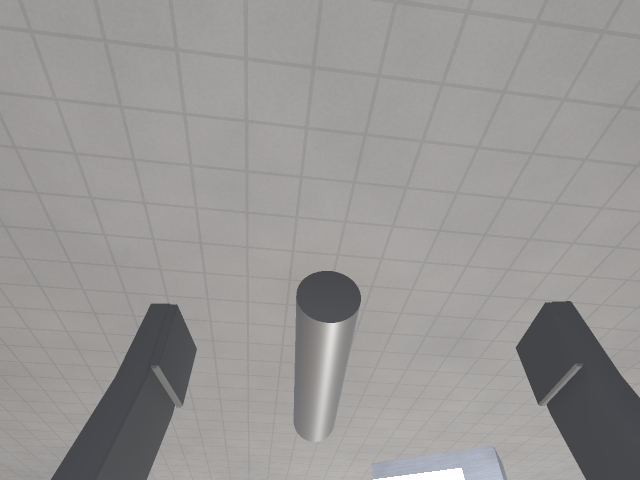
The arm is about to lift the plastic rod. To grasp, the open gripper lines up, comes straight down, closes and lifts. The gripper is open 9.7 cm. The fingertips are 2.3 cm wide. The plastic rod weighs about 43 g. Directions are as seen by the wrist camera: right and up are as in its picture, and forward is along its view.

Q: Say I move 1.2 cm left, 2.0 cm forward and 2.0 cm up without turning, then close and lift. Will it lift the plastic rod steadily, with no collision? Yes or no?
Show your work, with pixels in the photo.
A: Open fingertips: (172, 254) and (460, 253)
Their height above the table: 0.7 cm
Way in: clear.
Between the pads: nothing. They close 0.4 cm to the side of it.
Answer: No

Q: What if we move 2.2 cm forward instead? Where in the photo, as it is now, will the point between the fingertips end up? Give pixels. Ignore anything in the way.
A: (351, 312)

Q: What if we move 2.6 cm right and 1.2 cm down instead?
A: (450, 367)

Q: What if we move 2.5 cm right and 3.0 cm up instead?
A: (446, 222)

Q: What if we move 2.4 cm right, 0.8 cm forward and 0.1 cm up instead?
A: (433, 316)

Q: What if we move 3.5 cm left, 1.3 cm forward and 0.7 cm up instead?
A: (245, 295)
